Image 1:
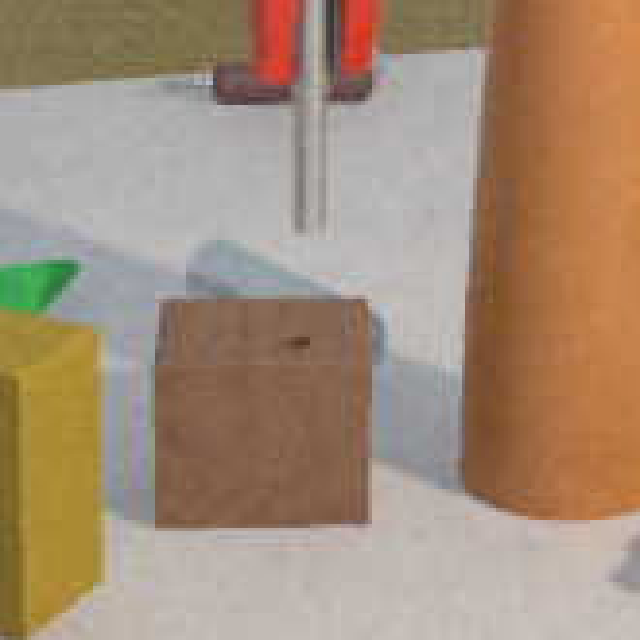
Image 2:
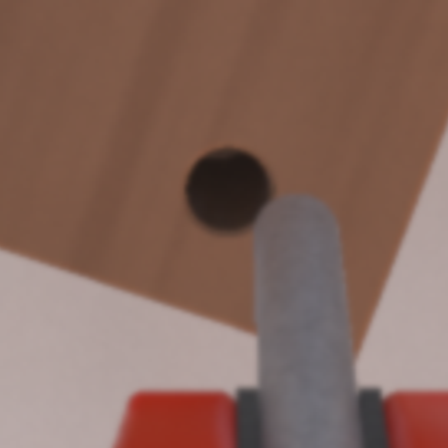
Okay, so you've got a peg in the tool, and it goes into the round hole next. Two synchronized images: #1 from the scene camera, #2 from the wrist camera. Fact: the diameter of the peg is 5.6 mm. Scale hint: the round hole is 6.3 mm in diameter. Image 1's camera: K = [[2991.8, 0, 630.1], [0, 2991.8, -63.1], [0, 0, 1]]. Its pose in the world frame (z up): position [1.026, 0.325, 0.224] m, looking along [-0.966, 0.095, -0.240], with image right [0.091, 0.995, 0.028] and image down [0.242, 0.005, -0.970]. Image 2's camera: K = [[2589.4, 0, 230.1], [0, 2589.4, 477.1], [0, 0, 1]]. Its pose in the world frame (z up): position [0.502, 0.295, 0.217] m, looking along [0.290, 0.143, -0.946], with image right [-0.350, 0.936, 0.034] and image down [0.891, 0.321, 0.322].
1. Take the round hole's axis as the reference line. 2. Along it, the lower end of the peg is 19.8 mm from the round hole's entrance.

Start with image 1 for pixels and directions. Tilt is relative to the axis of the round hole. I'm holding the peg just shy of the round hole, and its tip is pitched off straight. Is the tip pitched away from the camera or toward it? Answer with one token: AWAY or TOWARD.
AWAY
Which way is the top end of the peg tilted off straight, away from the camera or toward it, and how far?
Toward the camera, 6 degrees
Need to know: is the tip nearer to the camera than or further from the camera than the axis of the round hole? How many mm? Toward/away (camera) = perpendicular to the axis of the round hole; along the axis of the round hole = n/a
further, 3 mm
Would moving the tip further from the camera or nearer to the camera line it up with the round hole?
nearer
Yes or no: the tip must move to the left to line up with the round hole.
yes
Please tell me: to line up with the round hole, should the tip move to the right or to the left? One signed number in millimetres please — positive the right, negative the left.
-3
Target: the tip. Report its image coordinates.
(309, 227)
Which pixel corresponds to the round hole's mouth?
(291, 341)
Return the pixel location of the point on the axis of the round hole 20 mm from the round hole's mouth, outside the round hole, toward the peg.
(291, 231)
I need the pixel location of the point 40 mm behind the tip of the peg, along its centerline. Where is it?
(310, 10)
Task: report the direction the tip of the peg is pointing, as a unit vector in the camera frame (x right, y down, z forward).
[-0.04, 0.94, 0.33]
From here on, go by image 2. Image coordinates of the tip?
(296, 234)
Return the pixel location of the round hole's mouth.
(228, 190)
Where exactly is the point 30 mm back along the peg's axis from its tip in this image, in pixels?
(308, 408)
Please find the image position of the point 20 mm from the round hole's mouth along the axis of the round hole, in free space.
(238, 256)
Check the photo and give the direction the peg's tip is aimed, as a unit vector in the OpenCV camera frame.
[0.00, -0.41, 0.91]
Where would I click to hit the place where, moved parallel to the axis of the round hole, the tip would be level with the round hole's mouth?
(280, 171)
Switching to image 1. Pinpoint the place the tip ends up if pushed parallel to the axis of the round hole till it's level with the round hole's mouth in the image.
(309, 335)
